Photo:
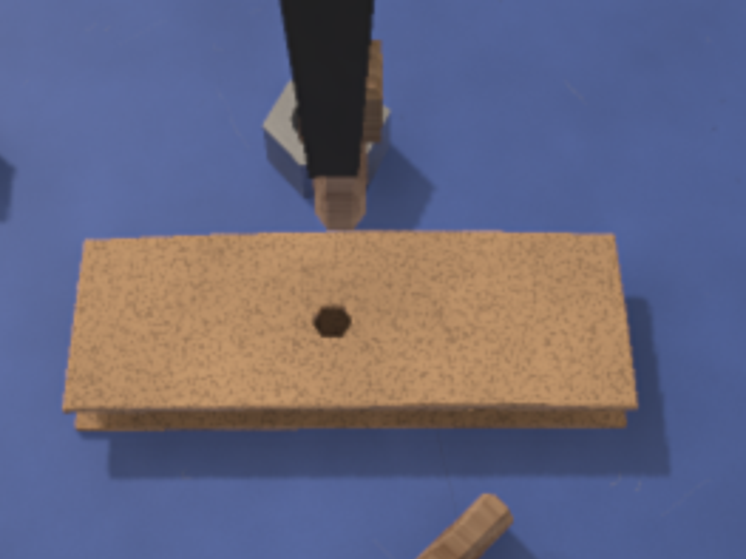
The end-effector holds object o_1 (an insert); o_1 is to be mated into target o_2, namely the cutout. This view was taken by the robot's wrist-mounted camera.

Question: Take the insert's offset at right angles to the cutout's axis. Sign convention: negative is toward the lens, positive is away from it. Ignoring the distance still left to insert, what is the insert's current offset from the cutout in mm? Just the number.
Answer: -2
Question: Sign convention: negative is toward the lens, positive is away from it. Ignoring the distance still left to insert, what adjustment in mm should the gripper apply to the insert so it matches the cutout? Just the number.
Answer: 2
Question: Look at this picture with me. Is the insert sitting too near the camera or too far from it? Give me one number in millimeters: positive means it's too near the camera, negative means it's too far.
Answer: +2 mm
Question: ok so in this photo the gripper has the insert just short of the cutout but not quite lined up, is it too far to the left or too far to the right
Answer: too far to the right
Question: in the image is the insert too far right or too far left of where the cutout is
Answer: too far right
